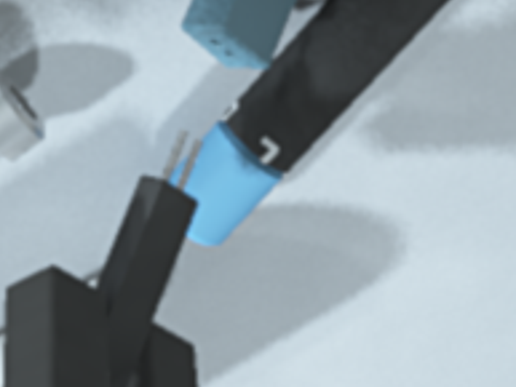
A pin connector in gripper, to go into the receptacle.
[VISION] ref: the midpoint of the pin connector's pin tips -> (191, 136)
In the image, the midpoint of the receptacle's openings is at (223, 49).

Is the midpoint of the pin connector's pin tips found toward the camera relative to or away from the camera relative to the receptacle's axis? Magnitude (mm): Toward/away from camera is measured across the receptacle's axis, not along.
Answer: Toward, 0.5 mm
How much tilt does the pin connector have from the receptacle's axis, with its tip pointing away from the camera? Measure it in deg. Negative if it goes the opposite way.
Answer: -3
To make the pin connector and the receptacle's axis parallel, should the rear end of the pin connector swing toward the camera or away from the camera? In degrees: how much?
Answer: Toward, 3°
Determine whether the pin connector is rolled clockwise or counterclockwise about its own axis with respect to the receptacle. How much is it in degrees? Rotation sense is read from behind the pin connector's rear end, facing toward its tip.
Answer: Can't tell exactly from this view: somewhere between 24° clockwise and 13° counterclockwise. A closer look or another angle would help.
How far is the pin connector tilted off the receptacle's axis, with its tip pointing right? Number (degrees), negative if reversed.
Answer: -1
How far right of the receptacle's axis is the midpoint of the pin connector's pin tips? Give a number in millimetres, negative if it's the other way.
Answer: 0.4
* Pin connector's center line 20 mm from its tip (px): (120, 313)
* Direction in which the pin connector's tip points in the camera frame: [0.38, -0.90, 0.22]
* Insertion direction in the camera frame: [0.39, -0.88, 0.27]
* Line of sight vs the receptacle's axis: 69°
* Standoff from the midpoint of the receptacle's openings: 10.5 mm
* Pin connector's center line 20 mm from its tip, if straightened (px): (118, 311)
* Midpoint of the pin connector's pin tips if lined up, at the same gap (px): (187, 135)
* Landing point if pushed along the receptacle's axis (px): (227, 49)
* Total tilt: 3°
